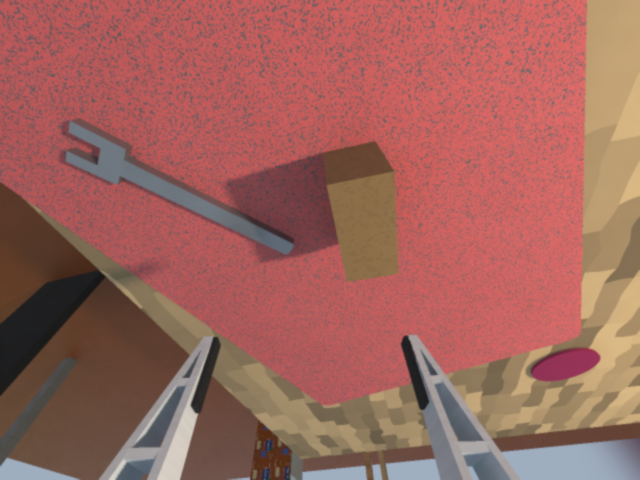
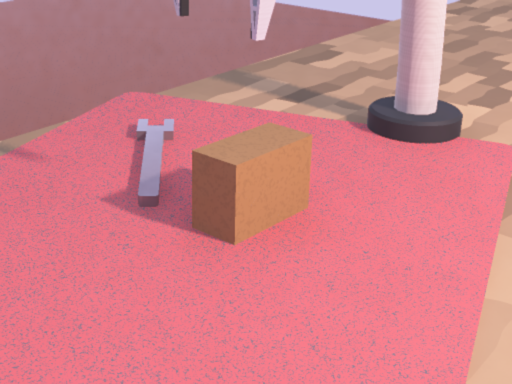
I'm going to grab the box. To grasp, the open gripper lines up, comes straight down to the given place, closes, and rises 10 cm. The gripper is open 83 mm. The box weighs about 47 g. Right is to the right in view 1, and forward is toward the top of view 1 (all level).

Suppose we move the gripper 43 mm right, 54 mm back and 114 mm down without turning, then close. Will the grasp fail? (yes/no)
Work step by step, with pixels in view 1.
Open fingertips: (315, 260) and (404, 260)
Their height above the table: 17 mm
Way in: clear.
Between the pads: nothing. They close 10 mm to the side of it.
Answer: yes

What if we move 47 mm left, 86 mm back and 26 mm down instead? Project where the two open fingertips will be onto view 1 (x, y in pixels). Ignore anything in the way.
(192, 377) and (307, 375)

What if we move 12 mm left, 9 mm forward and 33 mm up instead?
(149, 414) and (398, 410)
